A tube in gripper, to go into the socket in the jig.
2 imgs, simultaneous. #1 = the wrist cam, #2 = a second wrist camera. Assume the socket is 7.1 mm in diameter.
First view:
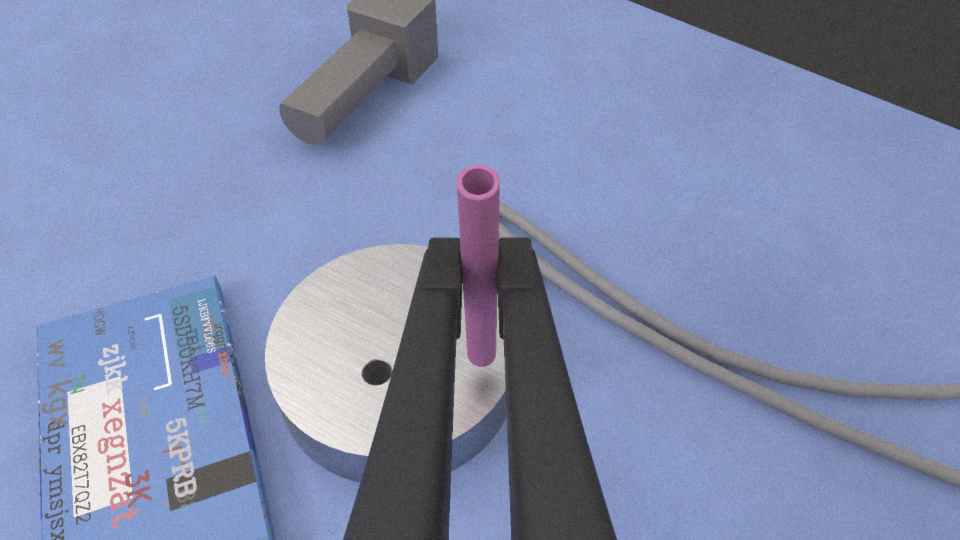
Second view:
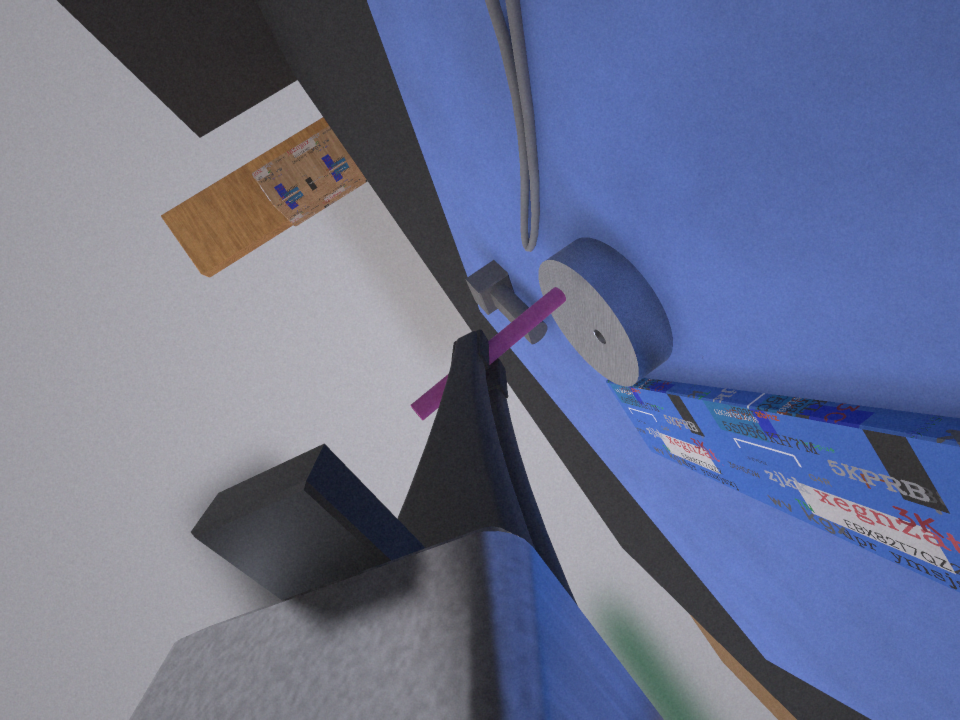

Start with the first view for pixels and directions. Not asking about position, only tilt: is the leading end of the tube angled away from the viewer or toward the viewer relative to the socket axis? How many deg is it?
Away, 9 degrees
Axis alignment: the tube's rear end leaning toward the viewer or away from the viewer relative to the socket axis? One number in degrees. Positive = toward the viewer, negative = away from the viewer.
+9
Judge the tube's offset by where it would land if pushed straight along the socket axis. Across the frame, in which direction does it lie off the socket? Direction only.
right
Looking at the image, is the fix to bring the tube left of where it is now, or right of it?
The fix is to bring it left.
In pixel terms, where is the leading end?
(481, 353)
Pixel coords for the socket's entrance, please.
(376, 371)
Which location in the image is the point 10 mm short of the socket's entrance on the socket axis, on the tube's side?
(372, 349)
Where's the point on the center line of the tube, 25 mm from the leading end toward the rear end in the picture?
(480, 306)
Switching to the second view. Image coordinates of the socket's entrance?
(599, 336)
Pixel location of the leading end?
(559, 294)
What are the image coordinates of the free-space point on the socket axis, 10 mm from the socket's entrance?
(579, 350)
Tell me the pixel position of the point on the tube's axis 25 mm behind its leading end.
(511, 334)
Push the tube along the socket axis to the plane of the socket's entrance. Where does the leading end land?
(575, 283)
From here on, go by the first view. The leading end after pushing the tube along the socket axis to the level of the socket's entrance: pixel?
(481, 369)
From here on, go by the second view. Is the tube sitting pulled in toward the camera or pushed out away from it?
Pulled in toward the camera, 12.0 mm.
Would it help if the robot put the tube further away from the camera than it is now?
Yes
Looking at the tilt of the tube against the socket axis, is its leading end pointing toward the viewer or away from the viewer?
Away
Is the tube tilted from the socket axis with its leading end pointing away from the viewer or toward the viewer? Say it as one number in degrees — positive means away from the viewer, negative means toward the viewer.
+8
